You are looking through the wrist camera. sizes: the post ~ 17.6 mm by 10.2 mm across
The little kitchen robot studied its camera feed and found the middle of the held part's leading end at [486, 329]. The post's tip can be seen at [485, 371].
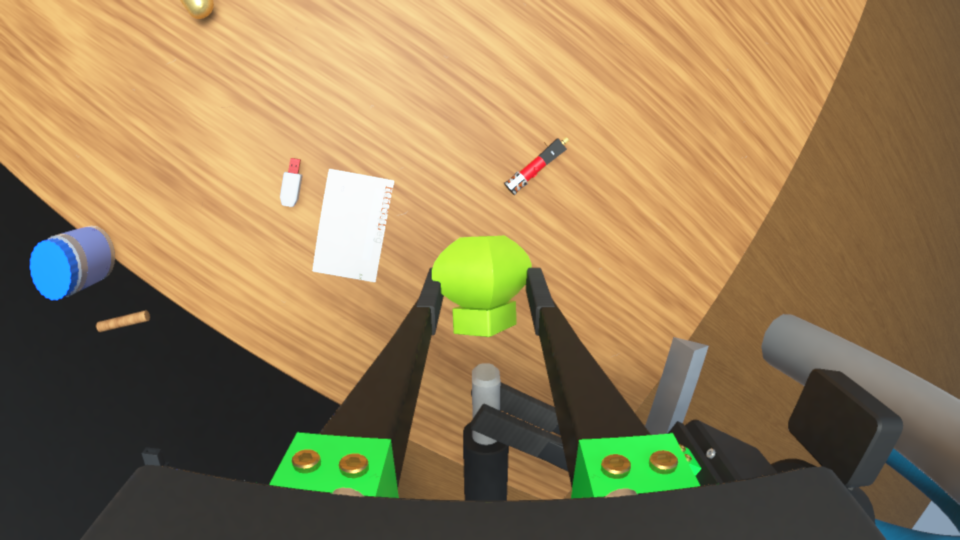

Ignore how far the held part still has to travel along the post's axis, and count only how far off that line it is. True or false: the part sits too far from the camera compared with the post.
True

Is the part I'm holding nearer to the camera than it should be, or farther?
It's farther than it should be.

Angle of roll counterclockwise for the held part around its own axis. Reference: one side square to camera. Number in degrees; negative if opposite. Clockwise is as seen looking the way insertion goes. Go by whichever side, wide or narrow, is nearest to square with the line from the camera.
-28.7

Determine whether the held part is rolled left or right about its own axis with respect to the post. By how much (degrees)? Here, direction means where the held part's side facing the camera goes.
Left, 29.6 degrees

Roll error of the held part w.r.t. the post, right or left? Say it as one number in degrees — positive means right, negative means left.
-29.6

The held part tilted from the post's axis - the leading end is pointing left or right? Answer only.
Right

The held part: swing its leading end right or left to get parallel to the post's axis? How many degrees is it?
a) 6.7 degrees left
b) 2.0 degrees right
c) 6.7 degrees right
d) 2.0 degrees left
d

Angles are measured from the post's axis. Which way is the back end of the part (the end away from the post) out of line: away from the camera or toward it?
Away from the camera

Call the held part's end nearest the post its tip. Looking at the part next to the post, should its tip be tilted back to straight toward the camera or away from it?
Its tip should be tilted back away from the camera.

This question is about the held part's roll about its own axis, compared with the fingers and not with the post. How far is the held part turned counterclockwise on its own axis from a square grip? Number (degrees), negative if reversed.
-28.3
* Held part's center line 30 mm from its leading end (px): [483, 245]
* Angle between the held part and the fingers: 103.0 degrees
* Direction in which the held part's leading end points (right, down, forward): [0.04, 1.00, 0.09]
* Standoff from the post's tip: 15.7 mm
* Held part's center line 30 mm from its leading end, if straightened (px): [486, 247]
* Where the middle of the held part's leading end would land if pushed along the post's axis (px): [486, 367]
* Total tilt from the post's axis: 10.3 degrees
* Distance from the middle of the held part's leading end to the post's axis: 3.2 mm
